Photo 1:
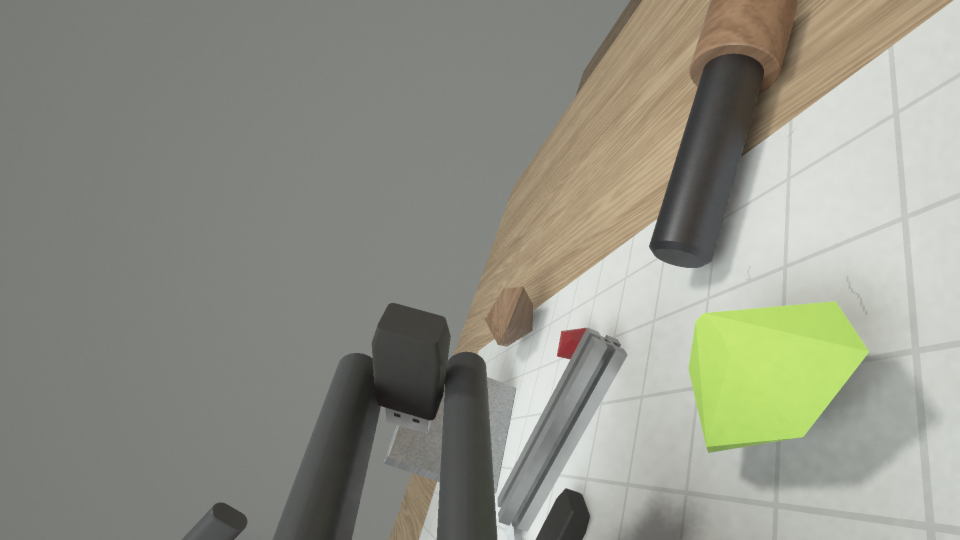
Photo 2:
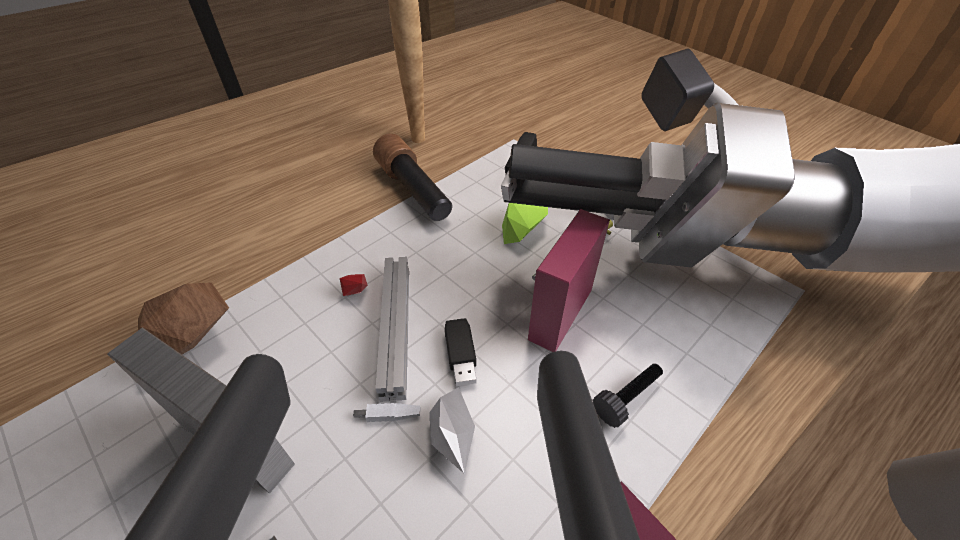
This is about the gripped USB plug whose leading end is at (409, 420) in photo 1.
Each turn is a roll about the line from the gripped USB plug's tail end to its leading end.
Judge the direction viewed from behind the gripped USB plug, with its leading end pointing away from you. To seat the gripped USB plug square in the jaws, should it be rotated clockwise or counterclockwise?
Counterclockwise

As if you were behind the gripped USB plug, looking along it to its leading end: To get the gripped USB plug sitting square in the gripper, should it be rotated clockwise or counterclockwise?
Counterclockwise

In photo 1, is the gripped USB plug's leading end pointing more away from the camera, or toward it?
Away

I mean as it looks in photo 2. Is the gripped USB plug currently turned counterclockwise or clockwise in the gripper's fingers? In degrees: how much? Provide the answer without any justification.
Counterclockwise, 15°
